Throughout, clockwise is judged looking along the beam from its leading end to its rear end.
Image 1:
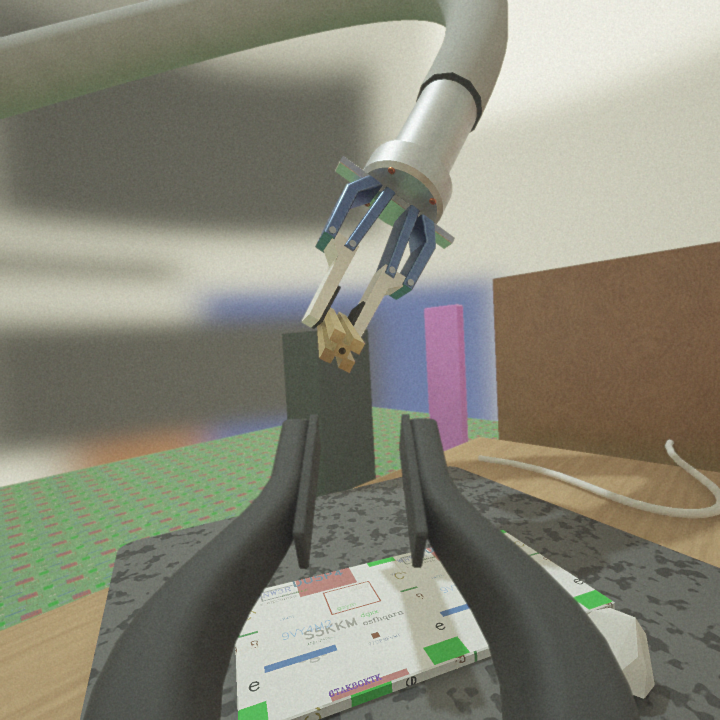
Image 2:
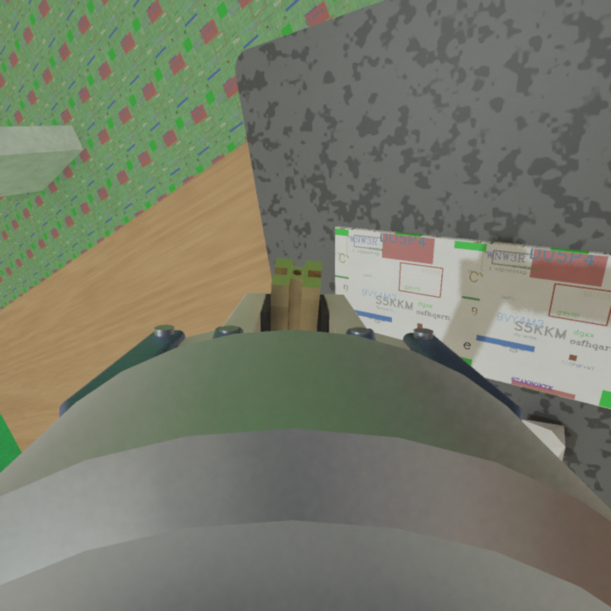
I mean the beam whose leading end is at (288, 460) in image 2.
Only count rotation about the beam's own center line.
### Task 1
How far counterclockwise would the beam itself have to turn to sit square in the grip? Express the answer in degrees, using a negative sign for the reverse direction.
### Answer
-4
